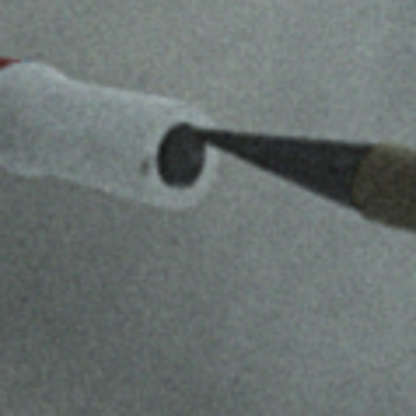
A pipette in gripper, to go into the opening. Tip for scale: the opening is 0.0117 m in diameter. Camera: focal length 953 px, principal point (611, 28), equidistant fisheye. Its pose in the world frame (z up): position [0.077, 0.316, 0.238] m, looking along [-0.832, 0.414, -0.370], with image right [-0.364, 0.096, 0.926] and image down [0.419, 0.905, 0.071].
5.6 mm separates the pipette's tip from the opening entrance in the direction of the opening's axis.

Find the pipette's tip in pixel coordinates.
(199, 133)
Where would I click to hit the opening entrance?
(181, 156)
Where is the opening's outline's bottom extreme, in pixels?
(175, 191)
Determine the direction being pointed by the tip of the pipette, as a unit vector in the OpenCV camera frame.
[-0.94, -0.14, 0.31]
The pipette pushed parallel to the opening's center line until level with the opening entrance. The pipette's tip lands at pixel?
(176, 128)
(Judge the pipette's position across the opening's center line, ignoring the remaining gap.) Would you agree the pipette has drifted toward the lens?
Yes
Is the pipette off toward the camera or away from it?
toward
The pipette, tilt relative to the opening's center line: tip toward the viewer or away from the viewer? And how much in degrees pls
5 degrees toward
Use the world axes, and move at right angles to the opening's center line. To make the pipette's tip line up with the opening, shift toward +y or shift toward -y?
+y
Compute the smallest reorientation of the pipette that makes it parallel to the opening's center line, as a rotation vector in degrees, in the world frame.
[5, 2, 0]
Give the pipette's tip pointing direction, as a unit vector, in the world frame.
[0.03, -0.09, -1.00]
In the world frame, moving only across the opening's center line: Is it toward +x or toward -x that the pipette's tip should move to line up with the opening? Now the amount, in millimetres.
0.8 mm +x
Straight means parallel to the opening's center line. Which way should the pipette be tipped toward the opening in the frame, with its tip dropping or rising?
dropping
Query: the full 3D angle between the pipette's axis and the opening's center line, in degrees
6
